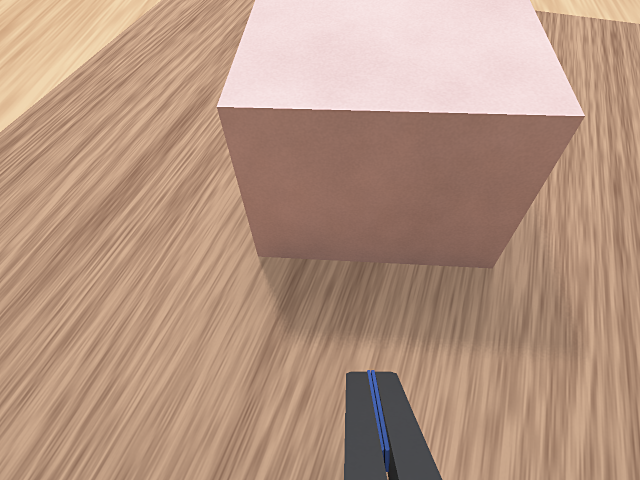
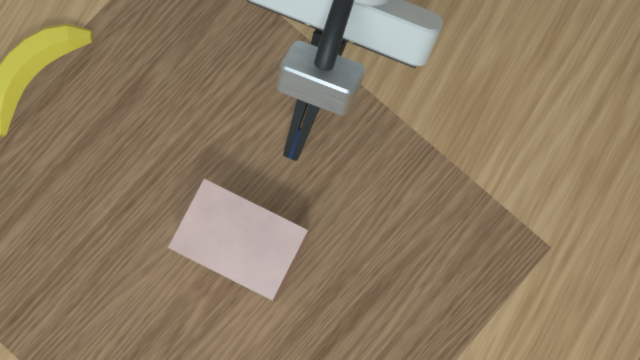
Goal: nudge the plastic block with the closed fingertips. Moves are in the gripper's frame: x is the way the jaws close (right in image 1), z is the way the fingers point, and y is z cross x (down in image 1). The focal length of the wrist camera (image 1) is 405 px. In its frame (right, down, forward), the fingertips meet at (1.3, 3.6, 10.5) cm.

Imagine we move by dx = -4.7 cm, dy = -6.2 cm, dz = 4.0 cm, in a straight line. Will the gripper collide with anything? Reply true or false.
true

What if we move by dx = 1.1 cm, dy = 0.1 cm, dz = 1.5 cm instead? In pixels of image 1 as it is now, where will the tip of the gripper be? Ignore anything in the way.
(401, 351)
